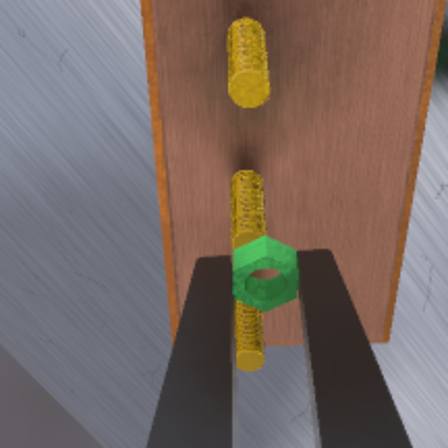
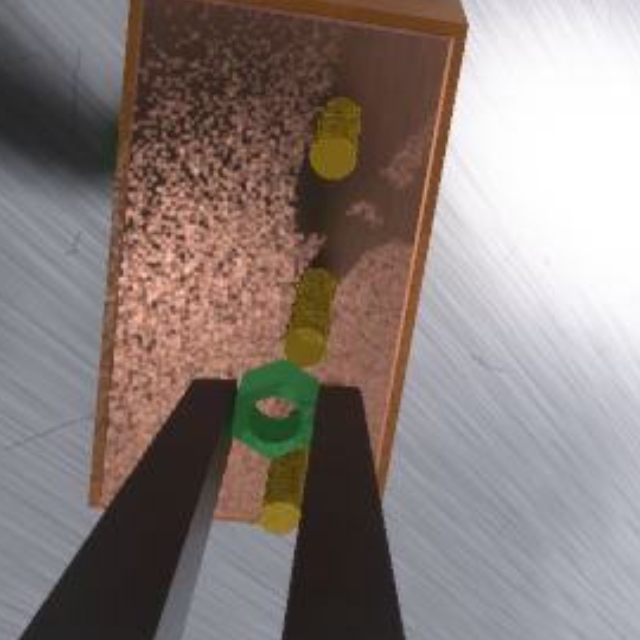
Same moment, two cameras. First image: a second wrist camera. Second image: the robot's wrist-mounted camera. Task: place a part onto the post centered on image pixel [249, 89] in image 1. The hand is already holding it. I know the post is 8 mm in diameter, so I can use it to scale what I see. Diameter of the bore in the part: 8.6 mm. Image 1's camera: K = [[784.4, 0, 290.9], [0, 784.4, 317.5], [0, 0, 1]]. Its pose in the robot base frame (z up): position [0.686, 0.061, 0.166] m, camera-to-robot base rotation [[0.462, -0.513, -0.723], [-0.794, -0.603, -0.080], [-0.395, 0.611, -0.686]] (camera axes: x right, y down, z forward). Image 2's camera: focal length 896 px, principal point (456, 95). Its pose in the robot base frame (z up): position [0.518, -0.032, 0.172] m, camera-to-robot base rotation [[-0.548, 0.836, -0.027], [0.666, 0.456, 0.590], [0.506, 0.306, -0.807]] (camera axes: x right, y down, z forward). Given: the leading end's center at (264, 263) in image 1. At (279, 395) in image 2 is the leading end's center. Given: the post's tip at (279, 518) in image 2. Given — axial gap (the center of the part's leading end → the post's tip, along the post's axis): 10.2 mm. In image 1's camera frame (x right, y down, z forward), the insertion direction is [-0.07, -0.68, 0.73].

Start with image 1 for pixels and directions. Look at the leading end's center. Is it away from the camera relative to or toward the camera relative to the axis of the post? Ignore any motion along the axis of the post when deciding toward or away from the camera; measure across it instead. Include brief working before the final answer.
Image 1: leading end at (264, 263), post at (249, 89)
Image 2: leading end at (279, 395), post at (279, 518)
Let g be the gap along the axis, d the offset away from image 1's camera, and s the offset to the right in image 1
s ≈ 0.7 mm
In image 1 it looks 34.4 mm out along the axis: 0.45 g + 0.89 d = 34.4
In image 2 it looks -18.4 mm out along the axis: 0.66 g - 0.75 d + 0.06 s = -18.4
Solving: g = 10.1 mm, d = 33.5 mm
Final answer: away

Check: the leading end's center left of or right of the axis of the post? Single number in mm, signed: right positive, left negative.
0.7

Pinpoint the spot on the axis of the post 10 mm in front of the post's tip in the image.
(251, 116)

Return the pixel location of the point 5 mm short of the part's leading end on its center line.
(265, 279)

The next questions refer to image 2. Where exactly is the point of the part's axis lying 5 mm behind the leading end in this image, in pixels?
(275, 413)

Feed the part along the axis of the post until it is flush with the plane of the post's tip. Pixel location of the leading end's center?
(286, 362)

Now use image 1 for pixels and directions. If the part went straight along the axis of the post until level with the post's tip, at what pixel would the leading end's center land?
(262, 233)
